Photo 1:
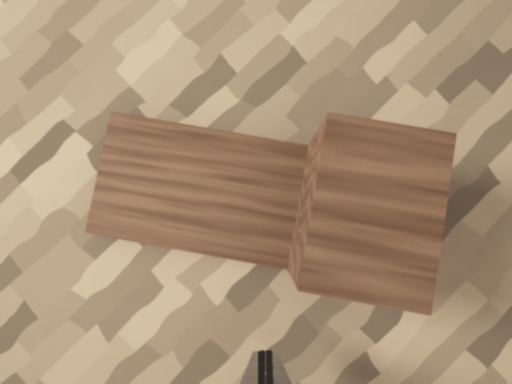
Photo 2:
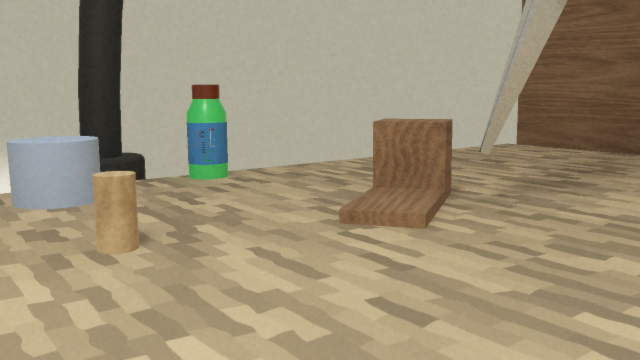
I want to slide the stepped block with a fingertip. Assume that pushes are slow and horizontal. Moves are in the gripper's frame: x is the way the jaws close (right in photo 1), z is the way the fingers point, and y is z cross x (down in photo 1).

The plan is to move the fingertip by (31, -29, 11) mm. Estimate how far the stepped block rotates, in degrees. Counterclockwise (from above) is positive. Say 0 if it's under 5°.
9
